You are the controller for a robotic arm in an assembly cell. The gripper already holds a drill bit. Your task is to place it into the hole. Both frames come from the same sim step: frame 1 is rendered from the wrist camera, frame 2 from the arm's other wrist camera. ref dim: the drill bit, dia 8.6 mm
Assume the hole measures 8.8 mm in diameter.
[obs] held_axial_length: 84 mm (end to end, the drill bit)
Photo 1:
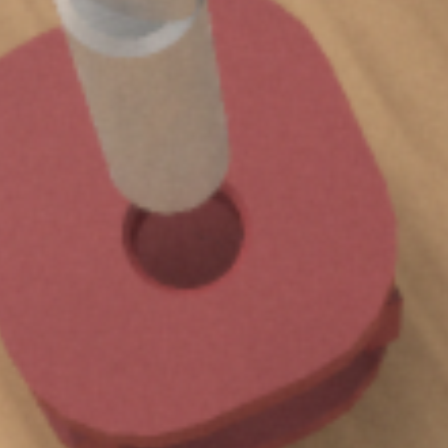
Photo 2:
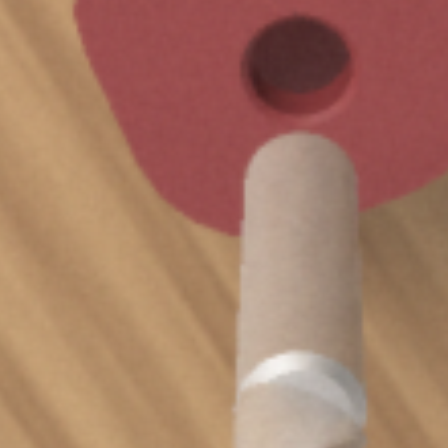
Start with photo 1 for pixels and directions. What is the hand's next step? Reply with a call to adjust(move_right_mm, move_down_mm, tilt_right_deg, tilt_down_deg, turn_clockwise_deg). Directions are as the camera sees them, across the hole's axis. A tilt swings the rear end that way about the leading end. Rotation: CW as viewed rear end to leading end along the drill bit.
adjust(0.0, -0.1, 0, 0, 0)

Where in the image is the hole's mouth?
(186,231)

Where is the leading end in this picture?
(169,156)

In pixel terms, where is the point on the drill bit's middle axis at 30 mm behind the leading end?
(137,23)

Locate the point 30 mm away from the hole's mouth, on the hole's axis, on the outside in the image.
(162,125)

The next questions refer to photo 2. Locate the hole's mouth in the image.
(300,70)

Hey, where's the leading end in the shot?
(300,179)

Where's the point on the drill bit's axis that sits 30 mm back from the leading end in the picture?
(300,361)

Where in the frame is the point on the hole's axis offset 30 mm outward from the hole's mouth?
(301,221)

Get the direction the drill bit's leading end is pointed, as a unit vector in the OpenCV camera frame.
[0.00, -0.46, 0.89]

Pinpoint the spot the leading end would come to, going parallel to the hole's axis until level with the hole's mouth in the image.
(300,71)

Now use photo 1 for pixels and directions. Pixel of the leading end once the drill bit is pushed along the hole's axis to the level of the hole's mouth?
(186,232)
